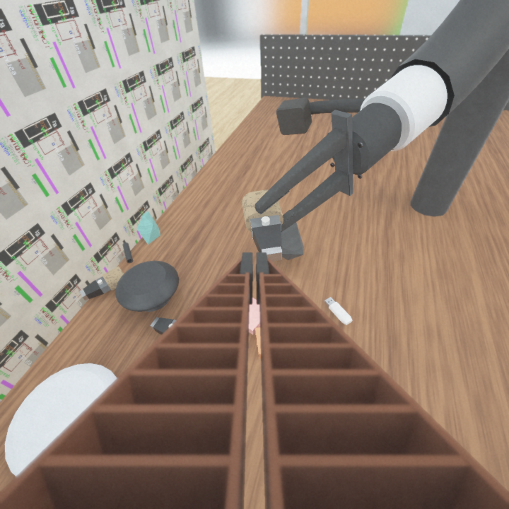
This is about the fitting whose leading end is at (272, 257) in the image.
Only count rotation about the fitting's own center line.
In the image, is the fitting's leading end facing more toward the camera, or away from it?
Toward
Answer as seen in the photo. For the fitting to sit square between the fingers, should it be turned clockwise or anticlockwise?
Anticlockwise
